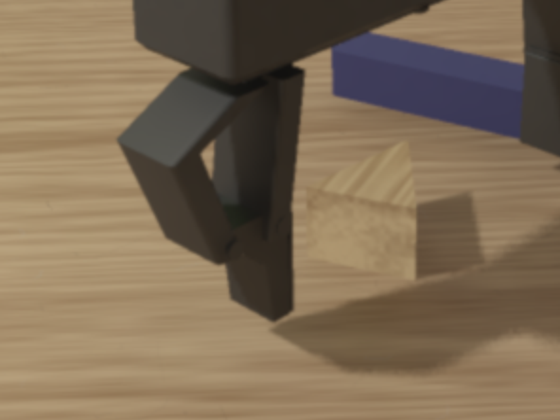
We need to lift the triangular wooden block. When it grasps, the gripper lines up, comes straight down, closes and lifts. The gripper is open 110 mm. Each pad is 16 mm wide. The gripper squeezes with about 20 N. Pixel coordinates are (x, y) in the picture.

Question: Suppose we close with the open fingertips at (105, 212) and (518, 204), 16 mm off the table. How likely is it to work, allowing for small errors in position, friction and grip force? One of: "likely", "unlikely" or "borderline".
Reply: likely
